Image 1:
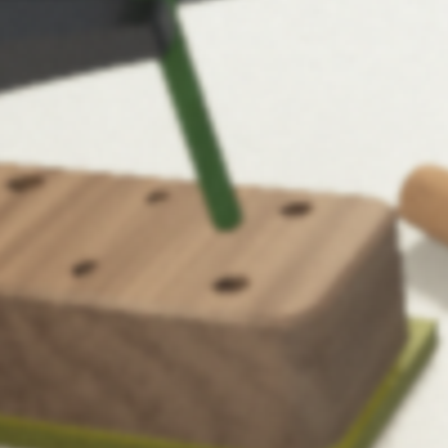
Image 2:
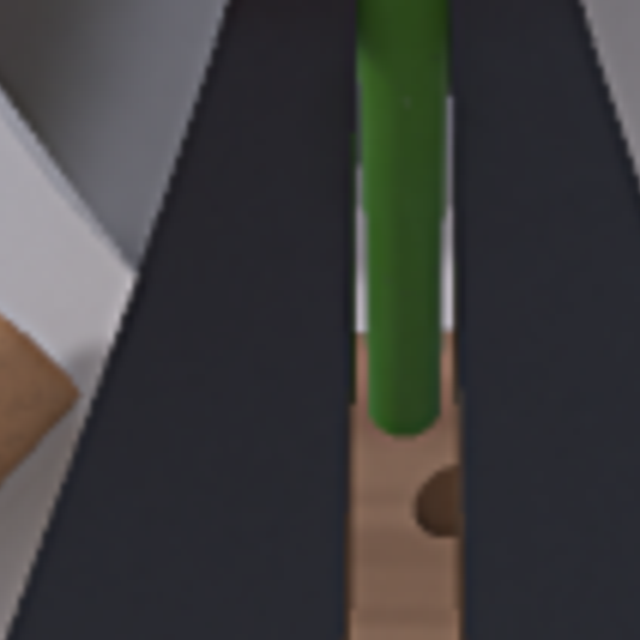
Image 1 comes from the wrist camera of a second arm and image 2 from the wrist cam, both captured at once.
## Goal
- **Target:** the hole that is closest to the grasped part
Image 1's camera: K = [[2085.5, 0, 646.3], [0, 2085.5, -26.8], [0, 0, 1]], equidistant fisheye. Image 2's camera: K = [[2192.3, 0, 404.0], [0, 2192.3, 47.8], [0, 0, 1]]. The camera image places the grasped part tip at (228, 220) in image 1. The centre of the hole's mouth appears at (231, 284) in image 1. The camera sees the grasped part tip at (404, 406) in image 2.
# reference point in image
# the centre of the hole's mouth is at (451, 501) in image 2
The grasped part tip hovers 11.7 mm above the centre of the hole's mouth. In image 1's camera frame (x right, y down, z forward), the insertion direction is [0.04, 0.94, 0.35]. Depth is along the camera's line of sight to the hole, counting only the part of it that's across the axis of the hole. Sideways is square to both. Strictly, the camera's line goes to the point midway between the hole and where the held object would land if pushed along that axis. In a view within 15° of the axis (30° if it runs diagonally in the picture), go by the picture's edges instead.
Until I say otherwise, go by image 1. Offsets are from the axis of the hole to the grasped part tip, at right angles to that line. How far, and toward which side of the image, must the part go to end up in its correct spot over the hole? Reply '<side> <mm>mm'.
left 1mm

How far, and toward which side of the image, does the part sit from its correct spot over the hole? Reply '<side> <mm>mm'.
right 1mm

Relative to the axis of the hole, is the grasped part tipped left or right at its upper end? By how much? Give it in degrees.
left, 8°

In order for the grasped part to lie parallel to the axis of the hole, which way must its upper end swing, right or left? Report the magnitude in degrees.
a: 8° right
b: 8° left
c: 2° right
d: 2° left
a

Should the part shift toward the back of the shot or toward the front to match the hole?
Toward the back

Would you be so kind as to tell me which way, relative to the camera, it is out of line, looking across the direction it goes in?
Toward the camera

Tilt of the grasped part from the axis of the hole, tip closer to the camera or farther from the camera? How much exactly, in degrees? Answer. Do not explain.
farther, 19°

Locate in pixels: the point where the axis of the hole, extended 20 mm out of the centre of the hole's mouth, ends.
(215, 170)

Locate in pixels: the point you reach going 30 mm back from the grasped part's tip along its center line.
(181, 80)

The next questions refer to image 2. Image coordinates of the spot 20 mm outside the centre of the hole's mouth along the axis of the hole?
(358, 357)

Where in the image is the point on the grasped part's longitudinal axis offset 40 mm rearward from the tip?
(404, 48)

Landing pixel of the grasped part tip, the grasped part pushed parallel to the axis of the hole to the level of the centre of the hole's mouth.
(456, 487)

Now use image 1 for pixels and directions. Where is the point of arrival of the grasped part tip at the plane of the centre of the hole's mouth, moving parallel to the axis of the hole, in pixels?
(237, 285)

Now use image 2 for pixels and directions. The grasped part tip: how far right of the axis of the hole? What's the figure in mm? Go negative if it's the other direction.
+1
